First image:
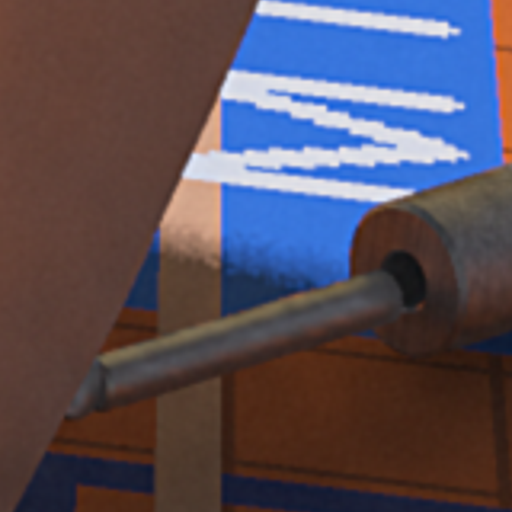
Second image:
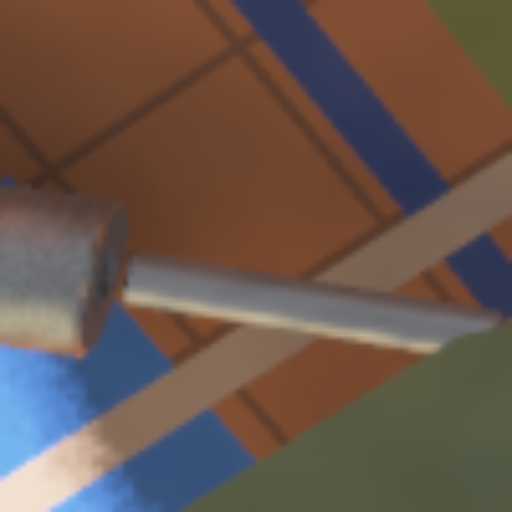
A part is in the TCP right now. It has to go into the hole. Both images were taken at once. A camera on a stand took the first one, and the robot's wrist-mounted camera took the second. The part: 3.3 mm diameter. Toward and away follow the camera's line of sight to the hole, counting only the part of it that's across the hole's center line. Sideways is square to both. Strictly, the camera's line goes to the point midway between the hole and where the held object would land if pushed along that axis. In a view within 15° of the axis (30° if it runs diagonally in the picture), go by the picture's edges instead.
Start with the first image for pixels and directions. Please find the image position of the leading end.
(386, 295)
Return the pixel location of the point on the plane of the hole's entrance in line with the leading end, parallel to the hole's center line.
(401, 290)
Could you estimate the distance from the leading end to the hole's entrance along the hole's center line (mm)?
1.3
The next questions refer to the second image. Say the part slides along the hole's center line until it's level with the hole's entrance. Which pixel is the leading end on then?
(108, 274)
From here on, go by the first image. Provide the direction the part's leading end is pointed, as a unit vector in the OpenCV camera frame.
[0.75, -0.18, 0.64]
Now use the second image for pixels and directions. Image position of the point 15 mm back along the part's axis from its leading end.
(352, 313)
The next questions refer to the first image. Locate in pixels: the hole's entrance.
(403, 281)
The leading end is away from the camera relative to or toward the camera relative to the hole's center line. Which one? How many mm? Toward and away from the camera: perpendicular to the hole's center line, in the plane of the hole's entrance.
0.4 mm away
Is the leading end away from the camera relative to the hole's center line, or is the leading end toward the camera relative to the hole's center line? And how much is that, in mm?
0.4 mm away
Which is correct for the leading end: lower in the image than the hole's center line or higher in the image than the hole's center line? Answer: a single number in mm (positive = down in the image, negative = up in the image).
+0.5
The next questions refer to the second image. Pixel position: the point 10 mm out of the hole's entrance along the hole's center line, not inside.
(255, 302)
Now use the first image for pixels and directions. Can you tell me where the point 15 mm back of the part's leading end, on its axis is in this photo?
(210, 350)
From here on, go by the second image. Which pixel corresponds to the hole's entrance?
(105, 279)
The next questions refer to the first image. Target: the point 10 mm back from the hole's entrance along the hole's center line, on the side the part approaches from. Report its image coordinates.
(288, 318)
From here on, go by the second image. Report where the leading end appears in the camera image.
(128, 277)
